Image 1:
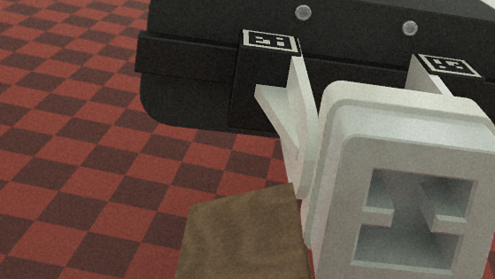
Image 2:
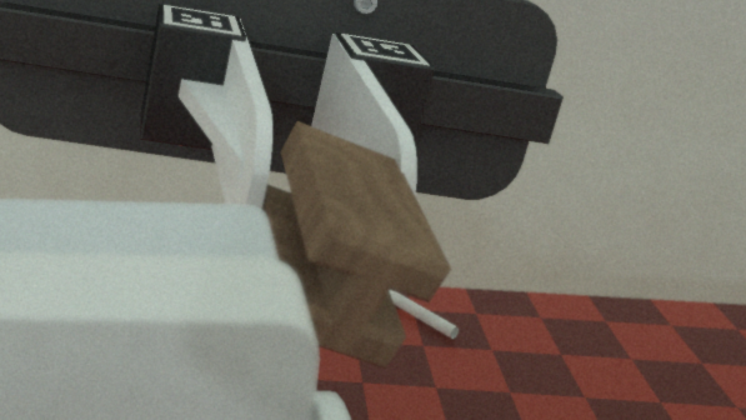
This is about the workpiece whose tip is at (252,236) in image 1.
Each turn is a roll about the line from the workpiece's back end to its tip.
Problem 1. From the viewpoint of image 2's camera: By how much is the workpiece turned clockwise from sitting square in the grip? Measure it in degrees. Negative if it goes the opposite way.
+13.6
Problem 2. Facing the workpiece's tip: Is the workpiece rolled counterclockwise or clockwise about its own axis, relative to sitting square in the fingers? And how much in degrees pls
Clockwise, 13.6 degrees
